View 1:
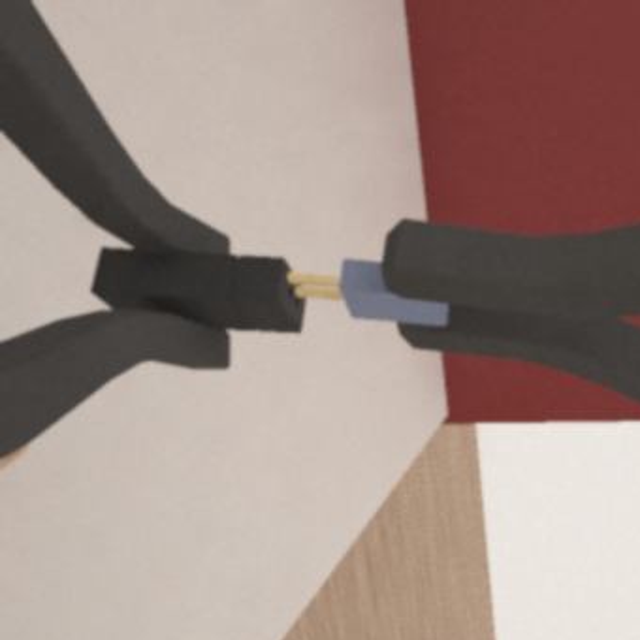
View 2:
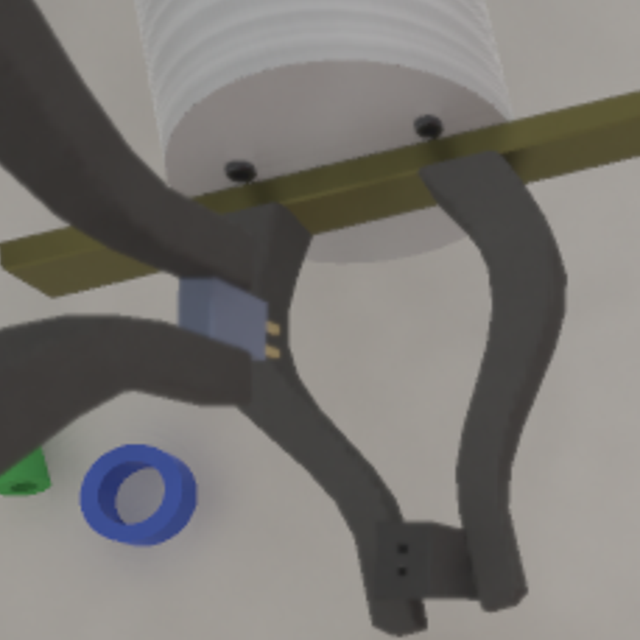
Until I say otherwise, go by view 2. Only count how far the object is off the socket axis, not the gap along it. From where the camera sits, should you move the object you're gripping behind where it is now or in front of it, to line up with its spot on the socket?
In front
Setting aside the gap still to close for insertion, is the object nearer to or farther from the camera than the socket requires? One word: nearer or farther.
farther
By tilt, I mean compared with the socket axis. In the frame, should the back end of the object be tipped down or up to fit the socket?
up
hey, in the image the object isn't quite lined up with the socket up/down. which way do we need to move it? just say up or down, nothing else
down
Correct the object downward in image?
Yes
